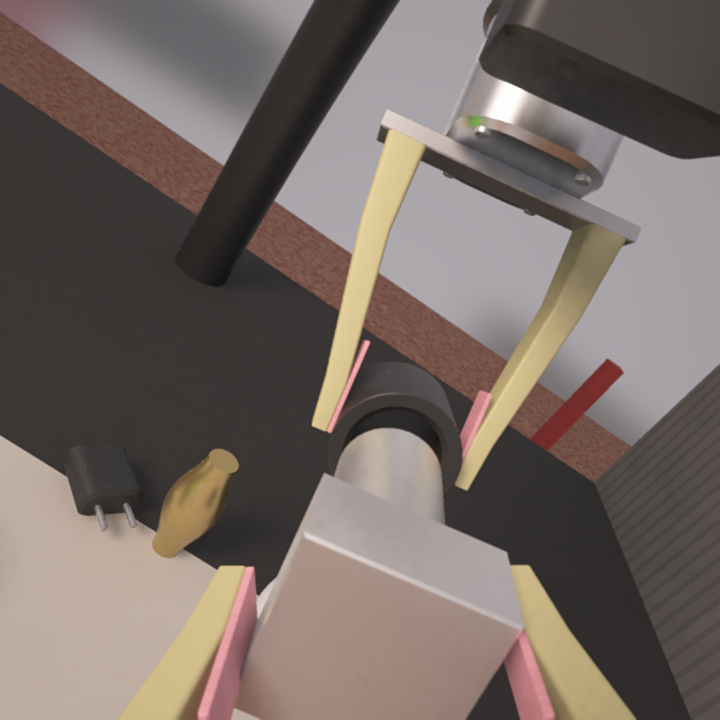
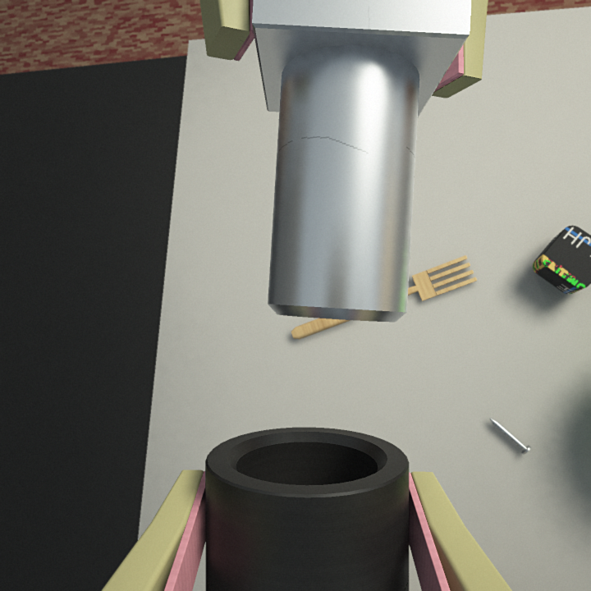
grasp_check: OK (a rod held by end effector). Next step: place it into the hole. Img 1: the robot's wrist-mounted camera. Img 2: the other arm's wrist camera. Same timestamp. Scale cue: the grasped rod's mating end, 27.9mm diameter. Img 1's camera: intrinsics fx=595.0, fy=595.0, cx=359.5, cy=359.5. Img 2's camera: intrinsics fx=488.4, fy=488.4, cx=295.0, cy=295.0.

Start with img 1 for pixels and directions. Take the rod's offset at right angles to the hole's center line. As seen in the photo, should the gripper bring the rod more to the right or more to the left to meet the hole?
It should bring it more to the right.

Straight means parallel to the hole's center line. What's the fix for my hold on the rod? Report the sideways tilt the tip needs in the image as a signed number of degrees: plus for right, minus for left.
-4°

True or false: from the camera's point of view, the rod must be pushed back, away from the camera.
True

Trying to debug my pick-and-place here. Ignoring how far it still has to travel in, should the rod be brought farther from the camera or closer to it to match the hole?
Farther

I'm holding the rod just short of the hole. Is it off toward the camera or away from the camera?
It's off toward the camera.
